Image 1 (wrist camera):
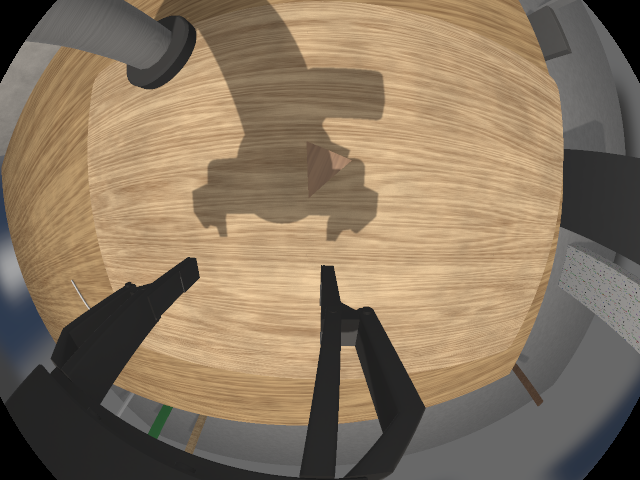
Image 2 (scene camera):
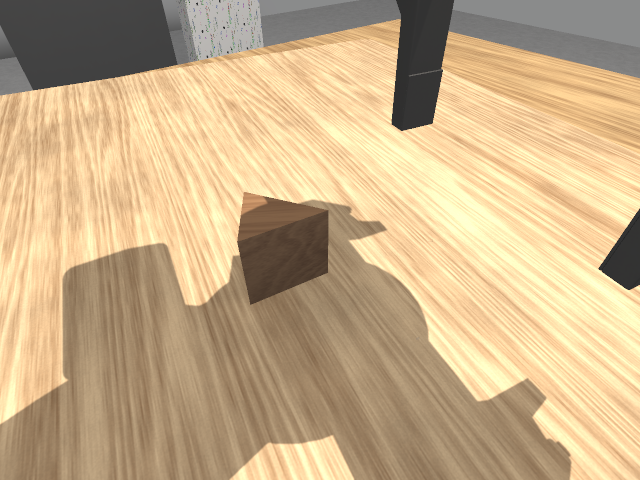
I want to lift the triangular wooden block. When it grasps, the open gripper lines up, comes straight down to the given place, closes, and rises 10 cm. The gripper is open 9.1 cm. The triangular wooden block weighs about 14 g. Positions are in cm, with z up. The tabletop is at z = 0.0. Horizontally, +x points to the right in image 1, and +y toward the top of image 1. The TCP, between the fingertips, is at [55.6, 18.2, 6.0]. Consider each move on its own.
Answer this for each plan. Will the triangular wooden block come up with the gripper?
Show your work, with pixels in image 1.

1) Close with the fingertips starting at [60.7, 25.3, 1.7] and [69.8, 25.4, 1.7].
Open fingertips: [329, 165] and [436, 170]
Their height above the table: 1.7 cm
Way in: a finger hits the triangular wooden block at [329, 176].
Answer: No.

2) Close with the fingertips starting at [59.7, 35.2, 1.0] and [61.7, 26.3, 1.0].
Open fingertips: [315, 55] and [341, 152]
Their height above the table: 1.0 cm
Way in: a finger hits the triangular wooden block at [332, 152].
Answer: No.

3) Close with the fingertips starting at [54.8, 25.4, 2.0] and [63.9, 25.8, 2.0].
Open fingertips: [252, 165] and [370, 159]
Their height above the table: 2.0 cm
Way in: clear.
The fingers overlap it by 1.7 cm from their tips.
Width at the pads: 3.0 cm
Once gripped, the pads press on it head-on.
Weight: about 14 g
Center of mass: [322, 166], 0.6 cm horizontally from the middle of where it's gripped
The pads can hold that.
Answer: Yes.
